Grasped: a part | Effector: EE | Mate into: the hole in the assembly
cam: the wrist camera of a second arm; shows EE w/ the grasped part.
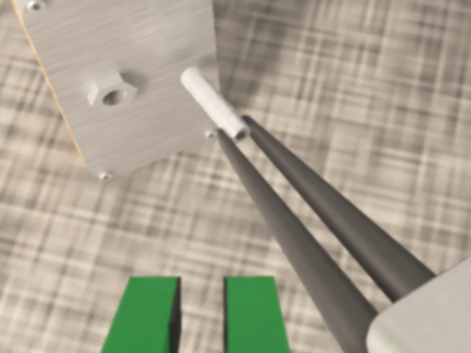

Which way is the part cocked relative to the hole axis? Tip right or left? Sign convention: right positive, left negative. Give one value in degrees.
-11
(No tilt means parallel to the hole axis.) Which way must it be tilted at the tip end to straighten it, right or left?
right
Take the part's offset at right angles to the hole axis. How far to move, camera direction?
6 mm toward the camera.
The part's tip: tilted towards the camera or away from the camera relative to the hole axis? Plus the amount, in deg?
away, 7°
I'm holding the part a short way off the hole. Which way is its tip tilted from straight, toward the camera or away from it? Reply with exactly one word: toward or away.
away
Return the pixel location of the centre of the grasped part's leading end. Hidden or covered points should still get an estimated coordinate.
(190, 75)
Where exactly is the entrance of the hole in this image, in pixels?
(114, 97)
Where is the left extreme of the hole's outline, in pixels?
(103, 102)
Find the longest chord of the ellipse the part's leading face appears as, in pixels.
22 px
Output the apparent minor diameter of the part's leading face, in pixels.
13 px
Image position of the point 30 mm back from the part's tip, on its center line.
(239, 132)
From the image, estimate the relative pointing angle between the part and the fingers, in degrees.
0°
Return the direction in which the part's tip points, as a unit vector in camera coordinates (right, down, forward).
[-0.56, -0.69, 0.46]
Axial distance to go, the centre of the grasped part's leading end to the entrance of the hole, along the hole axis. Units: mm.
1 mm
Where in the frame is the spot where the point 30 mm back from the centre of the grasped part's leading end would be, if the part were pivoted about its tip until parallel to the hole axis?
(225, 146)
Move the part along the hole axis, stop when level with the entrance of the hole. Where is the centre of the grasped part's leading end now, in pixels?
(189, 73)
